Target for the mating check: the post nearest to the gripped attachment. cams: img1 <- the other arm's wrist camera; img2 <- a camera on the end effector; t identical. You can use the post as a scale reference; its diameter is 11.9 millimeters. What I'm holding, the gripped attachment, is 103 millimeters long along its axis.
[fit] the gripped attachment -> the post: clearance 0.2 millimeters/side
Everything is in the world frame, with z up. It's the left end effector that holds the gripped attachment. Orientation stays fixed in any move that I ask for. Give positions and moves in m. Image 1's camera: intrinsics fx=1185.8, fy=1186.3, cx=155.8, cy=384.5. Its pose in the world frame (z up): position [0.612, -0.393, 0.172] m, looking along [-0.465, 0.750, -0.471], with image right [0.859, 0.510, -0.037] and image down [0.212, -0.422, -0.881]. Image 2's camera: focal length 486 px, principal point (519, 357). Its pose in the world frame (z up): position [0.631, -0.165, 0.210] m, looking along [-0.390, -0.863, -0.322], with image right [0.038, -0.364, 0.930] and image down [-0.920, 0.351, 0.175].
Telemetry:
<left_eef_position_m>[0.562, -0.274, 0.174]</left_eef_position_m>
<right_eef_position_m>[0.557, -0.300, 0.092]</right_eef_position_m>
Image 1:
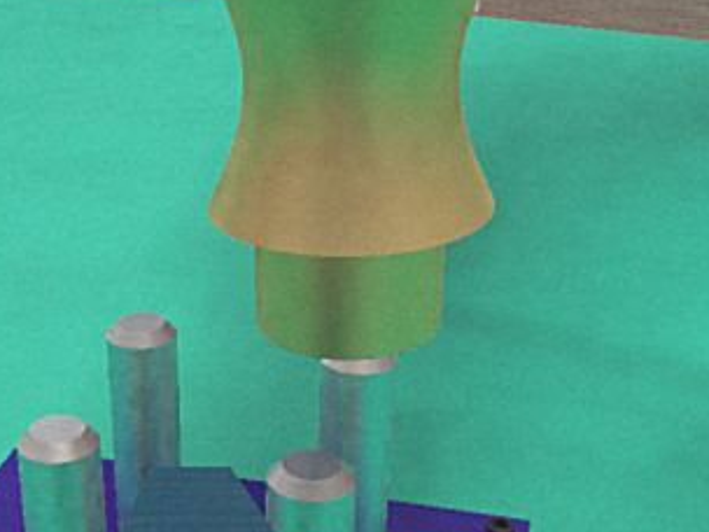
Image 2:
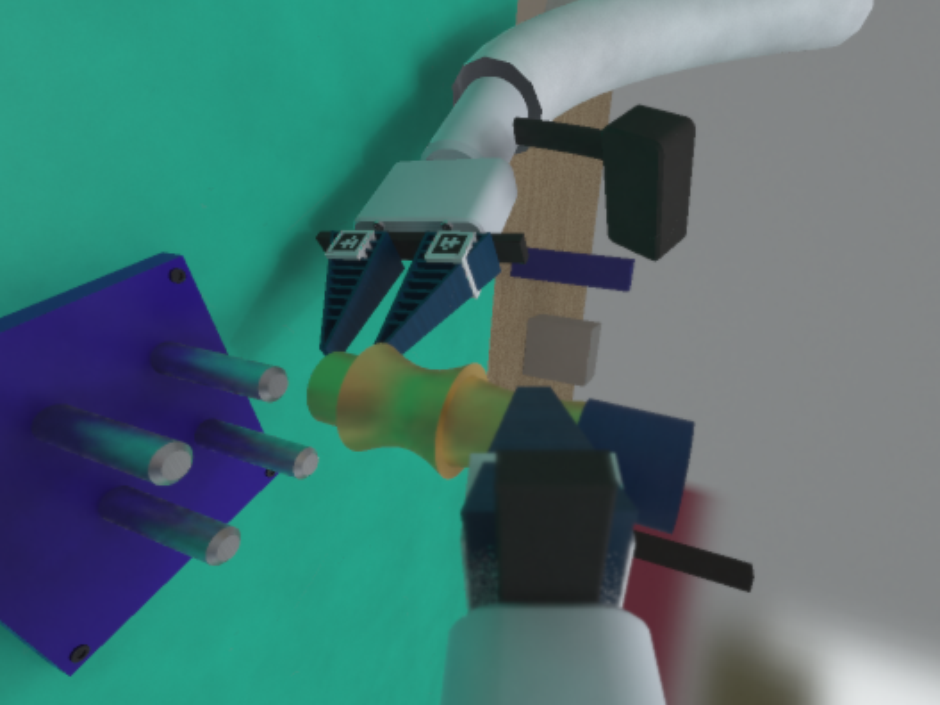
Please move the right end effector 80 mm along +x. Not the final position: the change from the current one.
[0.080, 0.000, 0.000]

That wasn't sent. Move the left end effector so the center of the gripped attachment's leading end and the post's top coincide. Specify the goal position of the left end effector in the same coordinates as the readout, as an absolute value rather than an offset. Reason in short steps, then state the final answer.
Now at [0.562, -0.274, 0.174]
Move by [-0.004, 0.000, -0.022]
x: 0.562 - 0.004 = 0.558
y: -0.274 + 0.000 = -0.274
z: 0.174 - 0.022 = 0.152
=> [0.558, -0.274, 0.152]
